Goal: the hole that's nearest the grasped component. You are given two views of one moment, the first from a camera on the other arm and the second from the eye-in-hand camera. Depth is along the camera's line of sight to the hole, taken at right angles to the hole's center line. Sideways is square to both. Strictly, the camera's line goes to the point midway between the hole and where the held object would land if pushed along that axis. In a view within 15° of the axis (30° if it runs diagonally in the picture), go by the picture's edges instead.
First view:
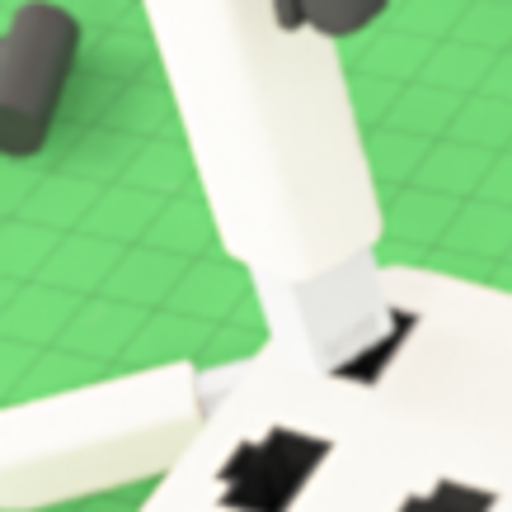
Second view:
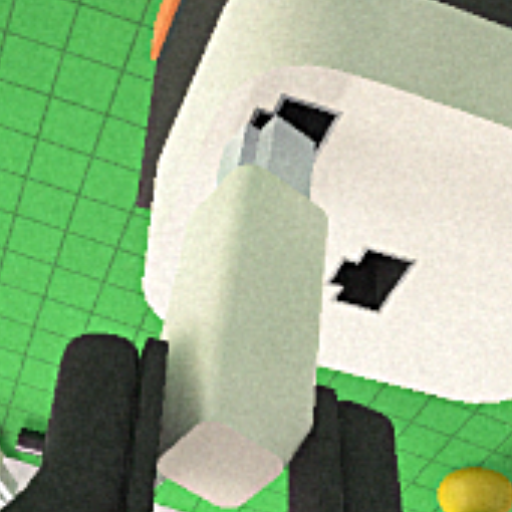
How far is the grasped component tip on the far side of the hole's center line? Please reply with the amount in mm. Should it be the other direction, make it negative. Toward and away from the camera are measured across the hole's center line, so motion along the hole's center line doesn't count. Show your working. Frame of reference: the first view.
The first view: tip at [337, 345], hole at [370, 342]
The second view: tip at [268, 155], hole at [293, 138]
Let g be the gap along the axis, d the offset away from the first view's camera, and s the offset to the right in the first view
s ≈ -3.7 mm
In the first view it looks 0.5 mm out along the axis: 0.7 g + 0.71 d + 0.01 s = 0.5
In the second view it looks 2.3 mm out along the axis: 0.66 g - 0.71 d - 0.25 s = 2.3
Solving: g = 1.4 mm, d = -0.6 mm
So: -0.6
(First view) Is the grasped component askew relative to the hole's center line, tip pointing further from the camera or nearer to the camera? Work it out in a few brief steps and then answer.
Tip at [337, 345]
30 mm back along its center line: [272, 125]
If it were straight, that would be at [280, 154]
The difference has a component of 34.1 px further from the camera
At about 6.15 px/mm, that's 34.1 / 6.15 = 5.5 mm
Its rear end leans asin(5.5 / 30) = 11° that way, so its tip points nearer to the camera
So: nearer
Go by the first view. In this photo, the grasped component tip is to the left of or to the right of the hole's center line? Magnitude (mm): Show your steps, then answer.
Tip at [337, 345], hole at [370, 342]
Gap along the axis ≈ 1.4 mm
Pushed straight in, it lands at [340, 353]
Its miss has a component of 31.8 px to the left
Scale that way ≈ 8.58 px/mm
Offset = 31.8 / 8.58 = 3.7 mm
So: left, 3.7 mm
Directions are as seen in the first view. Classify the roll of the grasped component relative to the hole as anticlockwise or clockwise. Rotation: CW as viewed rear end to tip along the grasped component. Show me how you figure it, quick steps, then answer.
Across its tip, its midline runs from [300, 370] to [374, 321]
Matched to the hole, that would run from [311, 374] to [363, 317]
So it's rolled about 17° clockwise
So: clockwise
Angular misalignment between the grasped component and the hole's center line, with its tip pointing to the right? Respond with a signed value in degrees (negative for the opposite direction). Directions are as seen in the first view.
0
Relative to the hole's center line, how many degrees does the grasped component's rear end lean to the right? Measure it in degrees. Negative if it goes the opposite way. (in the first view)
0
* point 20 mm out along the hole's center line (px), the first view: [335, 220]
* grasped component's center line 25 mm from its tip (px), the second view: [250, 270]
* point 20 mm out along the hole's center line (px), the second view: [292, 248]
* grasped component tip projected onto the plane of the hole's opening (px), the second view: [268, 149]
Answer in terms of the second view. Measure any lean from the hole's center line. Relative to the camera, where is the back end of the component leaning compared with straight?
Toward the camera
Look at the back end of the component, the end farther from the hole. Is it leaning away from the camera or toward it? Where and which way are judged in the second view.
Toward it
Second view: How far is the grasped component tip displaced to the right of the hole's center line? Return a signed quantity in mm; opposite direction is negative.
-3.3
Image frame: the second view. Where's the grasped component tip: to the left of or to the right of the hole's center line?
left
